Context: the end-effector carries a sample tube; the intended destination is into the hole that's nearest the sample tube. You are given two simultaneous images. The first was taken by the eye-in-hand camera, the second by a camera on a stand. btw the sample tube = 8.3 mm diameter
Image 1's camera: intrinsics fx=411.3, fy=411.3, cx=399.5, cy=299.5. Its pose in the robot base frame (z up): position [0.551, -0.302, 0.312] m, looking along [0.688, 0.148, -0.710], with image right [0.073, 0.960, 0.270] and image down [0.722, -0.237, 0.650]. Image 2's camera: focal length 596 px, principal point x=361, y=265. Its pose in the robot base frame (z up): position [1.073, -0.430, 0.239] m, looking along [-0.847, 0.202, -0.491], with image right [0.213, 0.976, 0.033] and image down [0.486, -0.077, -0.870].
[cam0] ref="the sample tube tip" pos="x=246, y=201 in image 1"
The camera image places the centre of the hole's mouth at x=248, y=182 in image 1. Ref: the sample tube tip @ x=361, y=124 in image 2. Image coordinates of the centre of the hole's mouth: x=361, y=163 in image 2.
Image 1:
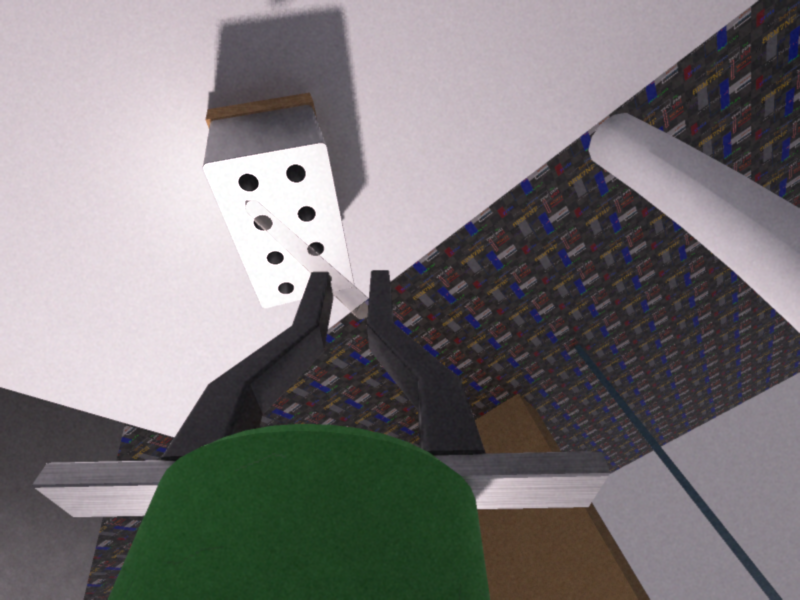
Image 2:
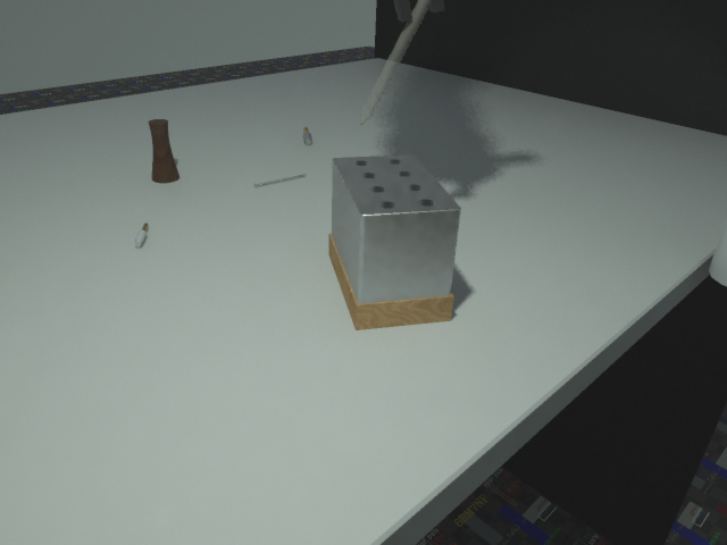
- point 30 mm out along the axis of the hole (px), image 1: x=249, y=209
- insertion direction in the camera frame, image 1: [-0.27, -0.65, 0.71]
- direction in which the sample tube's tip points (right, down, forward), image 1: [-0.65, -0.54, 0.53]
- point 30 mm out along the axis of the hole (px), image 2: x=362, y=123
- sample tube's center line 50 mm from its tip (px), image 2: x=393, y=61
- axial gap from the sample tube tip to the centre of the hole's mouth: 28.7 mm
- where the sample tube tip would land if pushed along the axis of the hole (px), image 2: x=360, y=161
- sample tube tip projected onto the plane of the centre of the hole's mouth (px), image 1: x=246, y=176
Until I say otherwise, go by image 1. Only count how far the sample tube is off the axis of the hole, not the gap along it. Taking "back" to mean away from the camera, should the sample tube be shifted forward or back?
back
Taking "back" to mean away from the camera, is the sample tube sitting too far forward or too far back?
too far forward
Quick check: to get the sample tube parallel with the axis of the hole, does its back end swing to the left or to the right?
left
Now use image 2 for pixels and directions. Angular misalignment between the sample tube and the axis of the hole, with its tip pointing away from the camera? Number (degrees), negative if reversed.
-1
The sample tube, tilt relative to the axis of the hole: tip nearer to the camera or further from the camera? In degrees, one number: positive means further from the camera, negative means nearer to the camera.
-1
